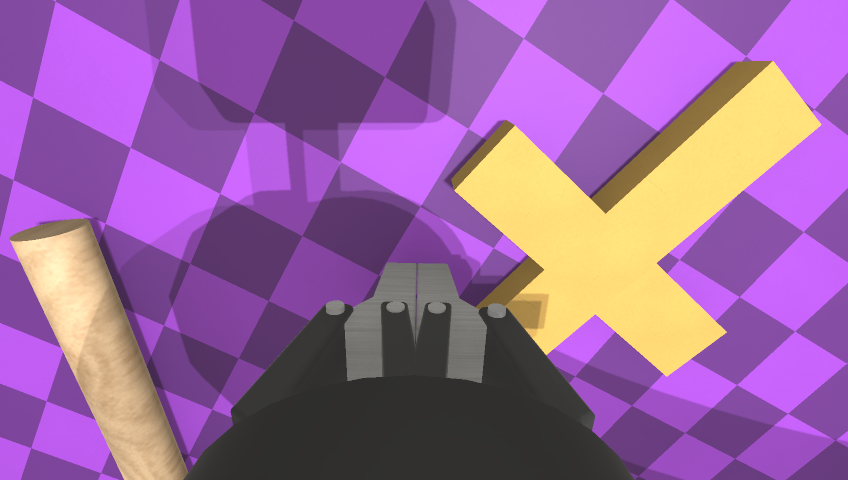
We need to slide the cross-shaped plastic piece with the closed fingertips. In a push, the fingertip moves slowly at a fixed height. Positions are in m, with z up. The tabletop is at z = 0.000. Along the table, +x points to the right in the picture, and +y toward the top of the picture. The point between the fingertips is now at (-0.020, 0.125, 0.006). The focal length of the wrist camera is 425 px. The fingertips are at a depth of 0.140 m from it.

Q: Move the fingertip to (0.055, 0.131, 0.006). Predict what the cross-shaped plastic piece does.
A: It slides, and turns counterclockwise by about 20° (seen from above).

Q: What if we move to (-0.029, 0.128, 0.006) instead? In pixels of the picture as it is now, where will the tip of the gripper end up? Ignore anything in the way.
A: (387, 277)

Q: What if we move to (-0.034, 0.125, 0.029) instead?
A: (365, 326)

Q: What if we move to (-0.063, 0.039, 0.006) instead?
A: (311, 475)
